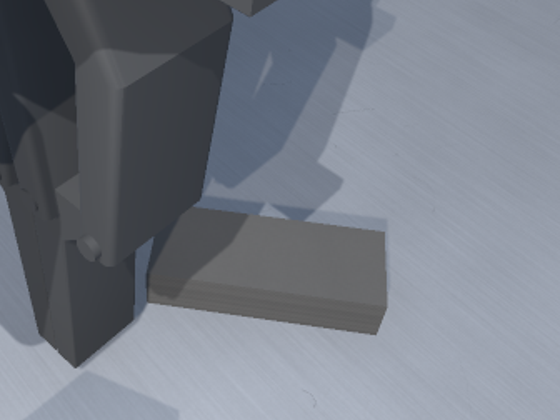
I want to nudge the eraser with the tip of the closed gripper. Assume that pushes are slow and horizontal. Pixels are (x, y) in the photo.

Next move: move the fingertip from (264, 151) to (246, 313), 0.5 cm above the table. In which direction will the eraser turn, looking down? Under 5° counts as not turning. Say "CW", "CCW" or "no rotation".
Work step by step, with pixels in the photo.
In the photo, it goes mostly down.
The center of mass is at (265, 267).
The push's line passes left of the center of mass.
Pushing down, left of the center of mass, turns it counterclockwise.
Answer: CCW
